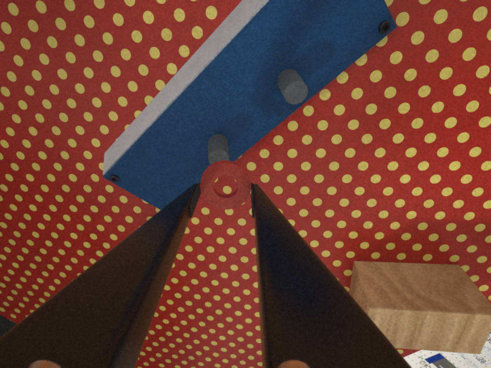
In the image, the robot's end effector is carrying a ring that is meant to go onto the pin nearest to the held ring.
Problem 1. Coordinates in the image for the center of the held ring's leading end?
(225,183)
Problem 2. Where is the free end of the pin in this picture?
(218,158)
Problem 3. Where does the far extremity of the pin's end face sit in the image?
(219,167)
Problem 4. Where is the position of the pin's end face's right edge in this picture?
(229,158)
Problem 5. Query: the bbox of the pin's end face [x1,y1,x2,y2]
[208, 150, 229, 167]
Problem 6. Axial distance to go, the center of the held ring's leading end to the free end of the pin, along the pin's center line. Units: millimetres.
21 mm
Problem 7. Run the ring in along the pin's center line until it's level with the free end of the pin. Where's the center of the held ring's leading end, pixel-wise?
(224,161)
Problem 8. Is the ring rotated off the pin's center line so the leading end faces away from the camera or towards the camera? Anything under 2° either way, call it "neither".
Away
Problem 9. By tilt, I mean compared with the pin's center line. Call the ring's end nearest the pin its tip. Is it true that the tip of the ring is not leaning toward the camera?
Yes
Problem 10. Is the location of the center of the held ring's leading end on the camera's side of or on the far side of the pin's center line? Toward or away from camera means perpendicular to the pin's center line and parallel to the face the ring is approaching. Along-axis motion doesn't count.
Far side
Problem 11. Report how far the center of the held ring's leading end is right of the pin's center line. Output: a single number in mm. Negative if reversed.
3
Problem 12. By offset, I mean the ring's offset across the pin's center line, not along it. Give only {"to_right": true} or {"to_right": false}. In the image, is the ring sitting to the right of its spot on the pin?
{"to_right": true}
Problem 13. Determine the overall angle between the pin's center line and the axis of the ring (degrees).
17°
